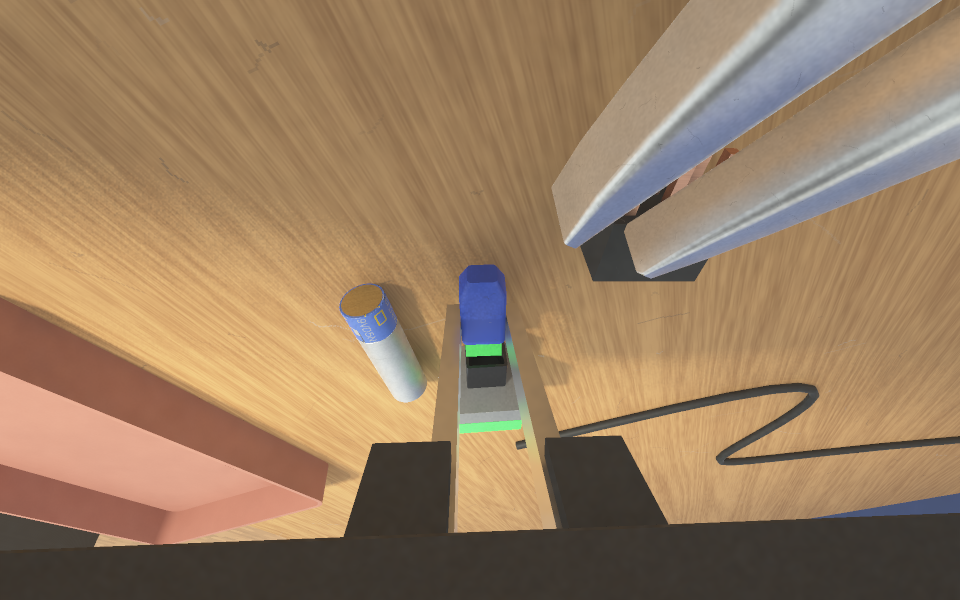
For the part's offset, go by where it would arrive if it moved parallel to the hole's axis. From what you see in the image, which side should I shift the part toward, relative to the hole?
The right
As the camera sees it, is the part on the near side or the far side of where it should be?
the near side
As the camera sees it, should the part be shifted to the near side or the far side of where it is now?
the far side
